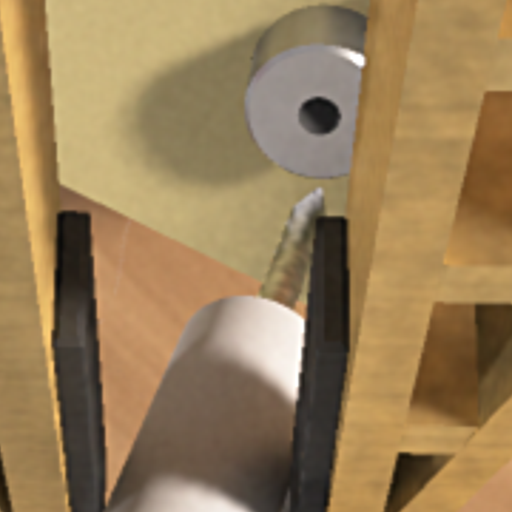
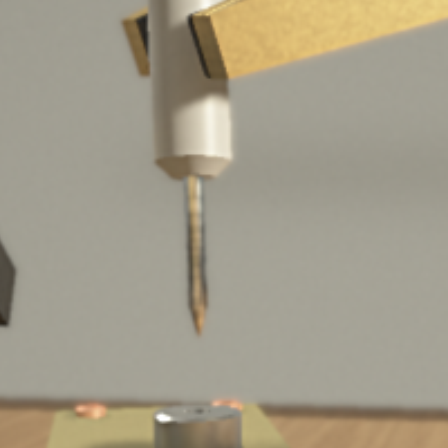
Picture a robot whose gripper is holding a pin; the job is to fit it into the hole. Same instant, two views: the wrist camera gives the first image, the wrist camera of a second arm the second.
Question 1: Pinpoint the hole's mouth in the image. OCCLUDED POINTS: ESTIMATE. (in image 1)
(319, 116)

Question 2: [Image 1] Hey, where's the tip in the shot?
(319, 189)

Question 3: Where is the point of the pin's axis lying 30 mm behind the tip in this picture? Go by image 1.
(224, 432)

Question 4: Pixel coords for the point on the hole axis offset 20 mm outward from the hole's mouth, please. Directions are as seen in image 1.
(296, 274)

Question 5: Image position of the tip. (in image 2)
(199, 336)

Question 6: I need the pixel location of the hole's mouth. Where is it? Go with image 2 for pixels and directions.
(197, 410)

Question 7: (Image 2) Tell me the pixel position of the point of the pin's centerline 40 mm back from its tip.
(187, 18)

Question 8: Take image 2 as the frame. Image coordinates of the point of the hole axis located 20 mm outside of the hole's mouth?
(193, 254)

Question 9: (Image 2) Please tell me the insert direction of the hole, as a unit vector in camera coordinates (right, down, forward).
[0.00, 0.99, 0.17]

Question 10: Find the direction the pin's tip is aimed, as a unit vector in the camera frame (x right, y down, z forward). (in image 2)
[0.03, 1.00, 0.04]

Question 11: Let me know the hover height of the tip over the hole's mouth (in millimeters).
9.7 mm

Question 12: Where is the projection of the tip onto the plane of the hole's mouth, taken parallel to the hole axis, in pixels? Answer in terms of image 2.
(200, 411)

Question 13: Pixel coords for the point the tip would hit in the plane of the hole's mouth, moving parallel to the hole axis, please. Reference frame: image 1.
(329, 116)

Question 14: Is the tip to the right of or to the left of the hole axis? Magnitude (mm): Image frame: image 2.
right, 0.4 mm

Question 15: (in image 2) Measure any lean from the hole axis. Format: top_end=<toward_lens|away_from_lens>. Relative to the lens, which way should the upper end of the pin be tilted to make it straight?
top_end=toward_lens

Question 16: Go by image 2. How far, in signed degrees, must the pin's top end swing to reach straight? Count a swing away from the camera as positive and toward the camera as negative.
-8°

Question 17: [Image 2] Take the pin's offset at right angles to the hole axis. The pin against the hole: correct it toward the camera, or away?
away

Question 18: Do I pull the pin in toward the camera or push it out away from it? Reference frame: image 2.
Push it out away from the camera, 0.7 mm.

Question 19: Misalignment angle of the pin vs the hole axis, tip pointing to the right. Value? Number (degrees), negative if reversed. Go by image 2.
1

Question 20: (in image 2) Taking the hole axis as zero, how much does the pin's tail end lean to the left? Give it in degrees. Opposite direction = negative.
1
